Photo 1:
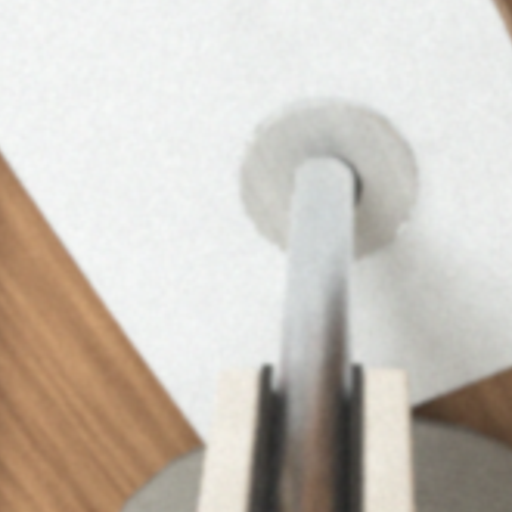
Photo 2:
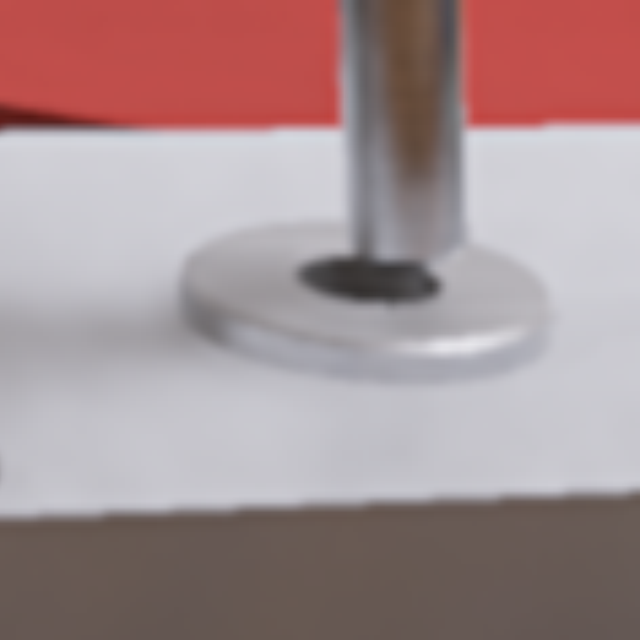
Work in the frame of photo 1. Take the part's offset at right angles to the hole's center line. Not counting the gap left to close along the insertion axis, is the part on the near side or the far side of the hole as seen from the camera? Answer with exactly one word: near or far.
near

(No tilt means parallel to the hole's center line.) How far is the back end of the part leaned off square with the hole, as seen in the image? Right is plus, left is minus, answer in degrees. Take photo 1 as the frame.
2°

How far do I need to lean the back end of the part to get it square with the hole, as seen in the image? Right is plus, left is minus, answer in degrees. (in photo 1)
-2°

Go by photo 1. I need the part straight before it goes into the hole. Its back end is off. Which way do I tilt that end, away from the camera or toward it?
Toward the camera.
